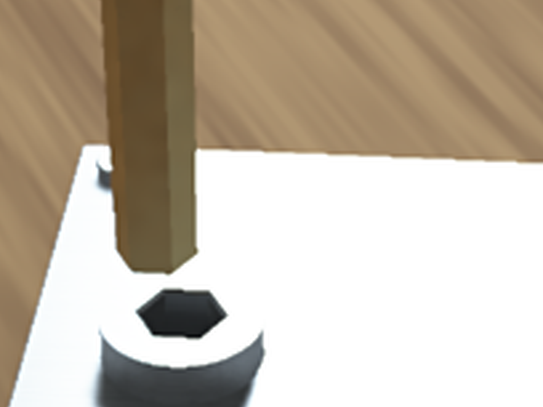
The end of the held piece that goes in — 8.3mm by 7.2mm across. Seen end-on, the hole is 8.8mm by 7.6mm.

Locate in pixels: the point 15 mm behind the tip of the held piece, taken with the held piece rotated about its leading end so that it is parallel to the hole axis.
(151, 123)
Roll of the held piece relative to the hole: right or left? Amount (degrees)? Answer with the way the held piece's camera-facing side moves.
Left, 1°
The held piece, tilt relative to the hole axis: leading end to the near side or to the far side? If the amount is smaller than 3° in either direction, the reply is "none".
none
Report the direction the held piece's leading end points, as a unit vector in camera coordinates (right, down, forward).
[0.04, 0.75, 0.66]
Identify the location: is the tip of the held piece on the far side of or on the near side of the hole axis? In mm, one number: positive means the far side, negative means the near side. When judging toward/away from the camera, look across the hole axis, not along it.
-3
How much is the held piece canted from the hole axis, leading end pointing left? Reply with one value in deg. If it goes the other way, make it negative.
0
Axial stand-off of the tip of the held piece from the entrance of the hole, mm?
9 mm
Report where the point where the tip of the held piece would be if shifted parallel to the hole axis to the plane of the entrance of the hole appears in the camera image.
(159, 329)
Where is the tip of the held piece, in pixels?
(156, 256)
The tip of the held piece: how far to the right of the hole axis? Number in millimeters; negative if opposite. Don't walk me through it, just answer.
-2
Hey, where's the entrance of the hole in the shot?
(181, 313)
